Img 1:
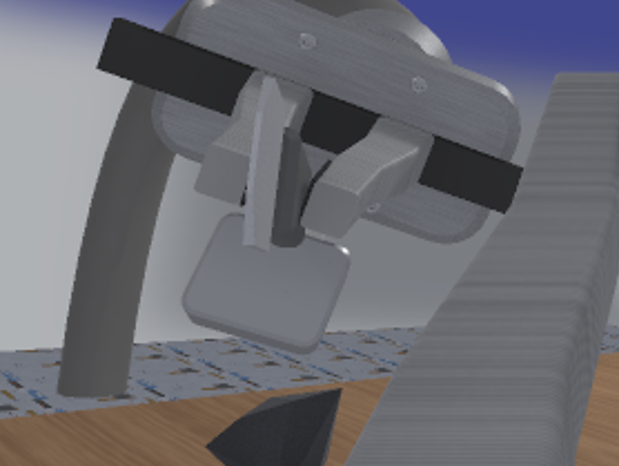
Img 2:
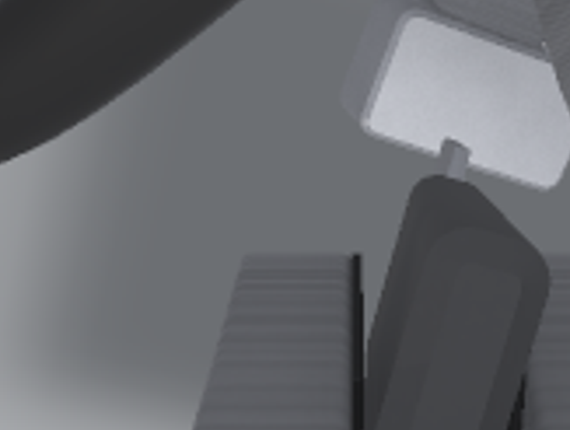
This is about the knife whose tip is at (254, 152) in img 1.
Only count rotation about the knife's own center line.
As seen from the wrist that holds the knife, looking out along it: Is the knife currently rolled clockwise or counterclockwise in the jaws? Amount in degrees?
15.7° clockwise
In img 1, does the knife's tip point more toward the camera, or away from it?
Toward
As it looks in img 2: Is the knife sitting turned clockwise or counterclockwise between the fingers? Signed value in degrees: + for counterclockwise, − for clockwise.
-15.7
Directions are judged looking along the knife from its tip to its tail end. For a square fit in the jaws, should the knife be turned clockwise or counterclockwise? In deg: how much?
15.7° clockwise
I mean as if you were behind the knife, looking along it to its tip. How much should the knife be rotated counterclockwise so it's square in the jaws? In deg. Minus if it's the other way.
15.7
